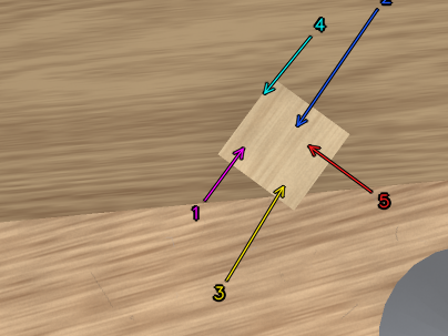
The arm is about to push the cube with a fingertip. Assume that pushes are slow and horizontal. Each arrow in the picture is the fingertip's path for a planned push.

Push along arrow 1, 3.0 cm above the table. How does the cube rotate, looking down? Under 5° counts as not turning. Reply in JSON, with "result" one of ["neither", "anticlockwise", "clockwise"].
{"result": "clockwise"}
